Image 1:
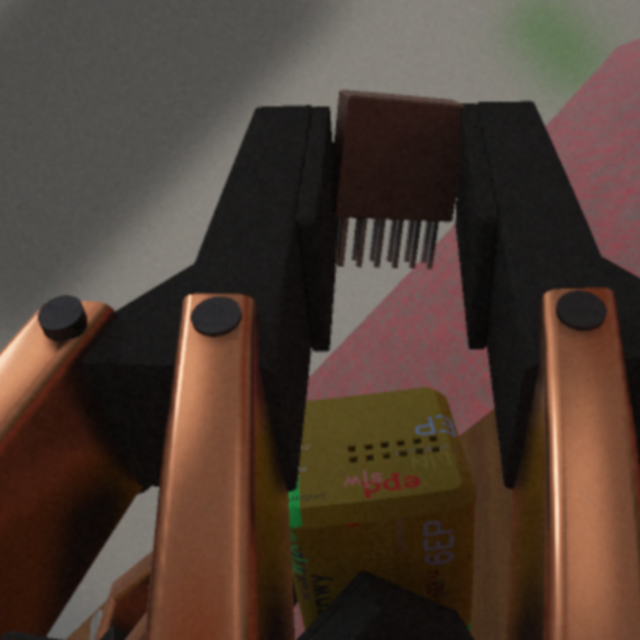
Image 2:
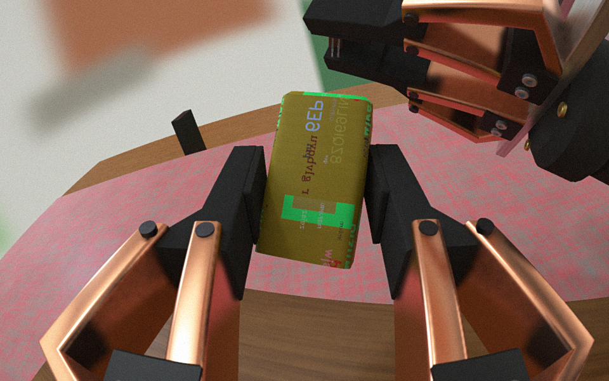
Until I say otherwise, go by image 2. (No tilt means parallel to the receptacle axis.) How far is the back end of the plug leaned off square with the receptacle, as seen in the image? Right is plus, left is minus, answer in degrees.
-5°

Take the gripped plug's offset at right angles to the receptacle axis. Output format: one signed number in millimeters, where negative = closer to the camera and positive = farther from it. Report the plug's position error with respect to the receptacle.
2

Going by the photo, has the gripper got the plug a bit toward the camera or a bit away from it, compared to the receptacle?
A bit away from the camera, 2 mm.

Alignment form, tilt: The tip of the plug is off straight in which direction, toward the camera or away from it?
The tip is off straight by 12° toward the camera.

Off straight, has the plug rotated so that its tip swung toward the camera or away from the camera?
Toward the camera

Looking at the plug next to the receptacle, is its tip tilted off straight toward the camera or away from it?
Its tip is tilted off toward the camera.

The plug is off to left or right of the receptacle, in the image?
Left

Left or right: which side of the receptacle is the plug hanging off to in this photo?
left
